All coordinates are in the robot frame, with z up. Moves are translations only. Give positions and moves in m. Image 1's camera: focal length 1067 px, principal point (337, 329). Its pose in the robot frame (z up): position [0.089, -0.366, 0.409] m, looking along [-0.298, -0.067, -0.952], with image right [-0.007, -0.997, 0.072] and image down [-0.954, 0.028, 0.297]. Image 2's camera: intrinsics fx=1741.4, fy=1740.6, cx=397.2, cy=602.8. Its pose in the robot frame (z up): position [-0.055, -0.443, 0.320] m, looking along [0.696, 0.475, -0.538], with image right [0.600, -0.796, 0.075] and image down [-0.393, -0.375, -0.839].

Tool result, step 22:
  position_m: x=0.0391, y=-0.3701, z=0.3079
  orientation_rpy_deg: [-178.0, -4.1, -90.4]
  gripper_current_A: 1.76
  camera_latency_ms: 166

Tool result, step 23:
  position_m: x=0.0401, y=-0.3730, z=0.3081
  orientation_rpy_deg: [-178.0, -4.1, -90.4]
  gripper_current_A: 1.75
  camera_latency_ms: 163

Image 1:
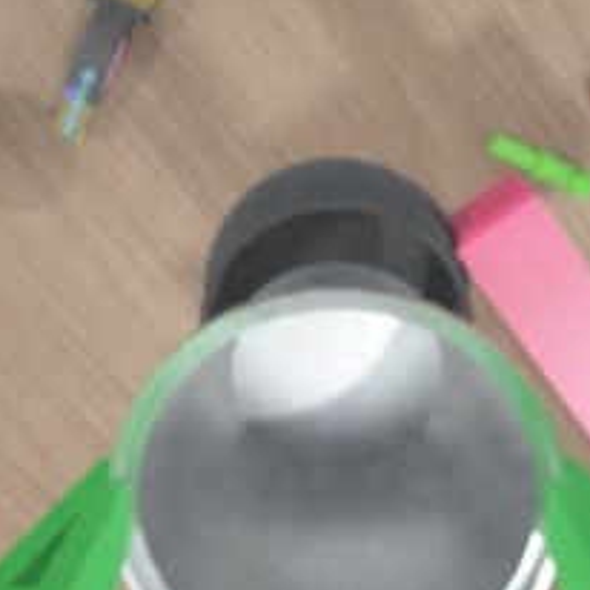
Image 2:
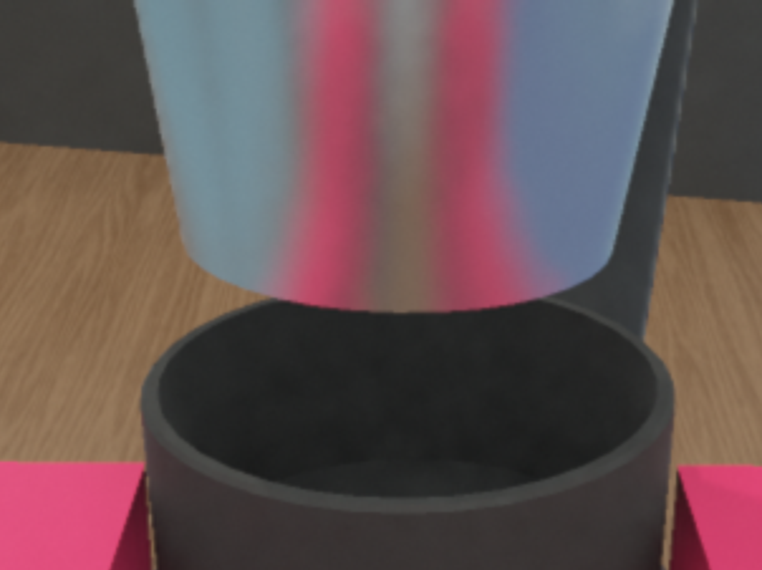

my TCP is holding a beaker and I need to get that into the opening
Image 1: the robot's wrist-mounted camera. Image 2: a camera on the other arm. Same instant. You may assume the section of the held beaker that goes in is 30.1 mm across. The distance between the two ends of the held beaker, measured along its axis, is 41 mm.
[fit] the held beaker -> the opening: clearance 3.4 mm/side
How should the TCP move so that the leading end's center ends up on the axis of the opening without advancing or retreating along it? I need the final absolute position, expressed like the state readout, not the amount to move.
x=0.0412, y=-0.3729, z=0.3081

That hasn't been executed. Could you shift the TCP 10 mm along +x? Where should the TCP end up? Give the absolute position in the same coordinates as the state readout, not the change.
x=0.0501, y=-0.3730, z=0.3081

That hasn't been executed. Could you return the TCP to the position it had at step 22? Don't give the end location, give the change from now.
x=-0.0010, y=0.0029, z=-0.0002
